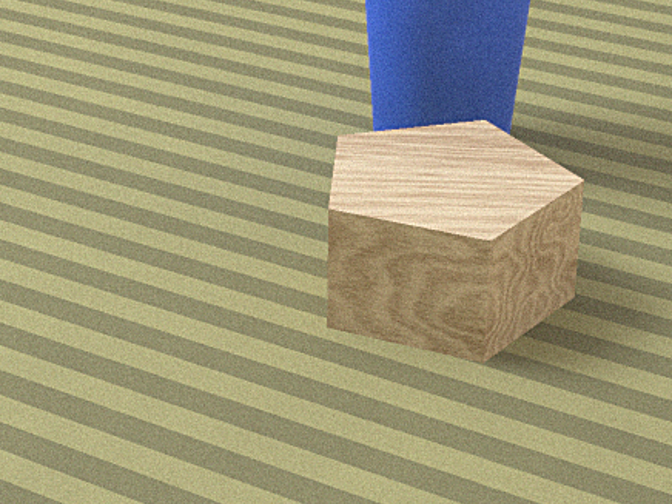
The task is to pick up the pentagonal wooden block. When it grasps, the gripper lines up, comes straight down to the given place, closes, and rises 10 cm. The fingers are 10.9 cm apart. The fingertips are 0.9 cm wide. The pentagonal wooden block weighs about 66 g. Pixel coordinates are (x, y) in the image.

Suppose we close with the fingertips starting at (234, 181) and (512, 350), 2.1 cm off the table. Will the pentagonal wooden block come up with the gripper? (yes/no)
no
